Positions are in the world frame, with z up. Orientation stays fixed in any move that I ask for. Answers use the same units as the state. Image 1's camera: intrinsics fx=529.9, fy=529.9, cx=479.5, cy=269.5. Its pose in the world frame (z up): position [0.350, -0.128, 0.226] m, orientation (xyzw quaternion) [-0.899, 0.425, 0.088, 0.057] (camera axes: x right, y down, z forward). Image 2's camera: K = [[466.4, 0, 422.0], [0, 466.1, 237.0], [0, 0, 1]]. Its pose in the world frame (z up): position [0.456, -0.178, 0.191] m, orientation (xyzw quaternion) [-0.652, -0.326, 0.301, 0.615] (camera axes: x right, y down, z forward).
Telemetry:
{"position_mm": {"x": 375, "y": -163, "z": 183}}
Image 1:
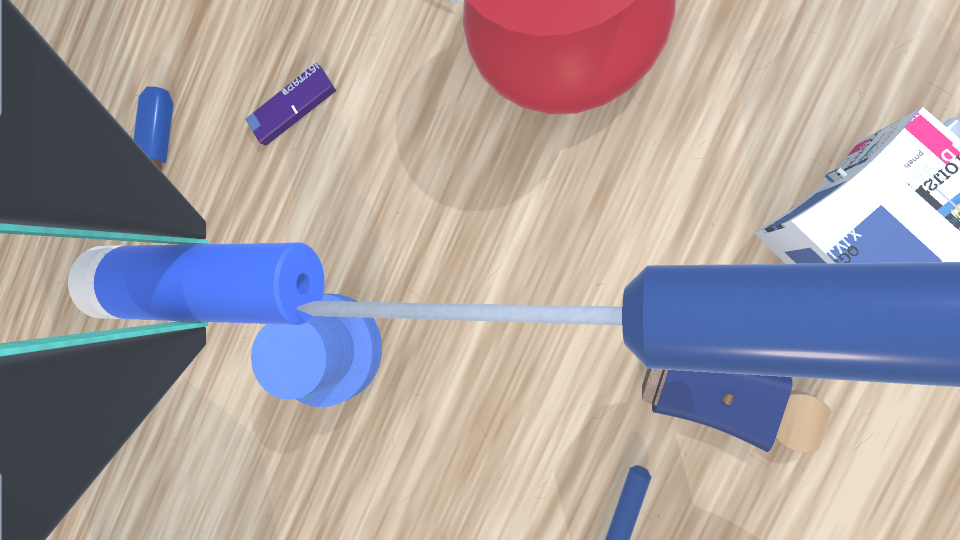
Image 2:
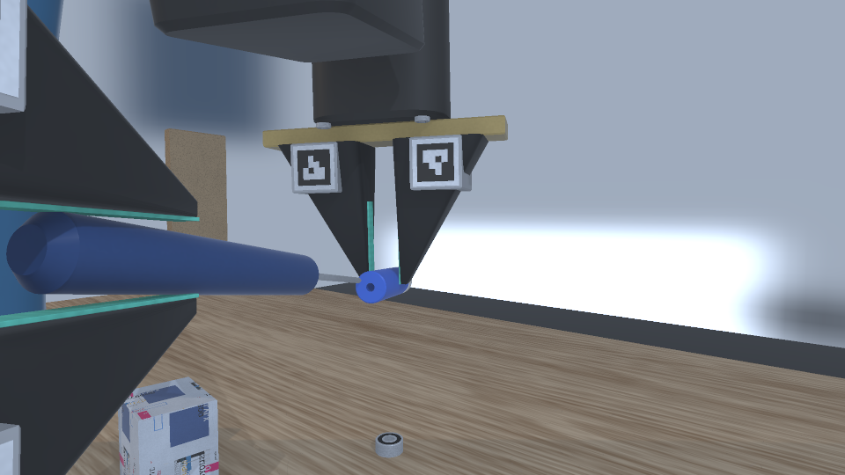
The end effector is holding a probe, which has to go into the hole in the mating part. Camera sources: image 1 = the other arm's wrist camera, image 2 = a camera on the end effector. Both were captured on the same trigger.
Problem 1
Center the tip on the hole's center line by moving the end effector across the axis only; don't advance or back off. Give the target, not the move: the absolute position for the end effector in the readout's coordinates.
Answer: {"x": 377, "y": -161, "z": 181}
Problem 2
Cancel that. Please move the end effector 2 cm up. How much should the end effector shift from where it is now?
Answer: {"x": 0, "y": 0, "z": 20}
